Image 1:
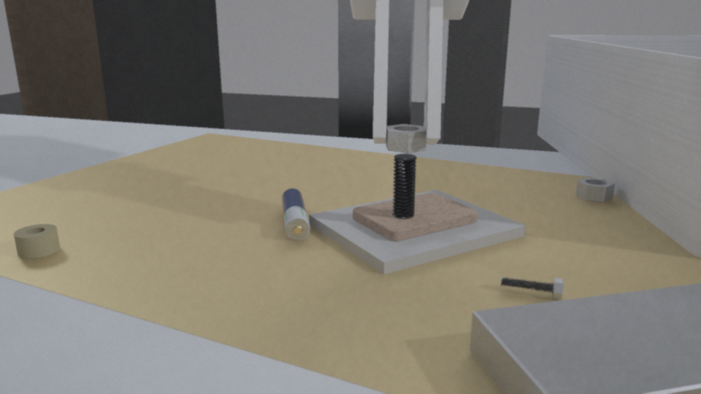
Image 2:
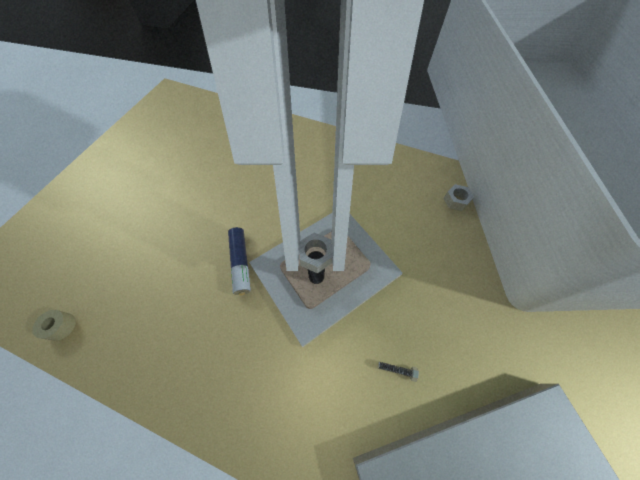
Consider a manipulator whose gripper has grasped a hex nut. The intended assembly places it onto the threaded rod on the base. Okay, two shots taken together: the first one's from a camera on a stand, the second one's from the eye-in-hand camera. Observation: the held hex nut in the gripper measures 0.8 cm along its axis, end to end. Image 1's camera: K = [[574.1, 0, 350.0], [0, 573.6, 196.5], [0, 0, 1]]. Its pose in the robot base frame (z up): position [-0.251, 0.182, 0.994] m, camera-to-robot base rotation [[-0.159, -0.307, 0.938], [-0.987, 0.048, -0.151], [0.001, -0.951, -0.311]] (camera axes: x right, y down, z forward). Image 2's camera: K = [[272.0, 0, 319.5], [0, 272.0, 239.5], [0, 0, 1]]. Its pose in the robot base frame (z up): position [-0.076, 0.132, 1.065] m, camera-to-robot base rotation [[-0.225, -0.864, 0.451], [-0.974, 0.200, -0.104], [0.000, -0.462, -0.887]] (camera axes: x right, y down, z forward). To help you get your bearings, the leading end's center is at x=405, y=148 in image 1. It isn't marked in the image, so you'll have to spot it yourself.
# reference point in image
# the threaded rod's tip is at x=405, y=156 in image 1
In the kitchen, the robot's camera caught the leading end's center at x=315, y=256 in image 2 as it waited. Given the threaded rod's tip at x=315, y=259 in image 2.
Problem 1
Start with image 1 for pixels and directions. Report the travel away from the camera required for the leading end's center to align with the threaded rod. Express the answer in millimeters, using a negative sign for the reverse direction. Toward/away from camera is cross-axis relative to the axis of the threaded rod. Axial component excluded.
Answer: 0.0
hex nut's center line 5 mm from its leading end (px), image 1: x=405, y=136
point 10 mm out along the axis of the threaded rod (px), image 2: x=315, y=250
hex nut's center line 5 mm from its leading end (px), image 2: x=315, y=252
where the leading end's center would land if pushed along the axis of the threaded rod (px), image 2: x=315, y=259
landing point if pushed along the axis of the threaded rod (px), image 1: x=405, y=156
